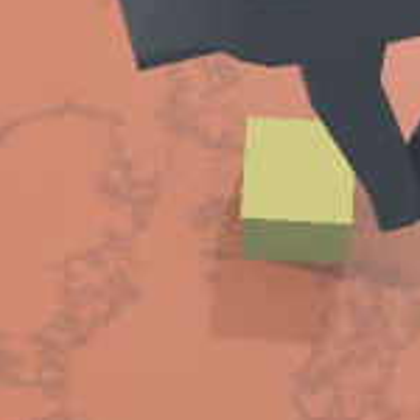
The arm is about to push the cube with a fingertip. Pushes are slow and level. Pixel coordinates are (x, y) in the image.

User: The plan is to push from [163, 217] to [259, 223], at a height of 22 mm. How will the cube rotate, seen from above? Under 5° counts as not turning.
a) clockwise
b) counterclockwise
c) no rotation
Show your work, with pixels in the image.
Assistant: In the image, it goes mostly right.
The center of mass is at [297, 191]. Projected to the push's height, it's at [298, 181].
The push's line passes below the center of mass.
Pushing right, below the center of mass, turns it counterclockwise.
Answer: b
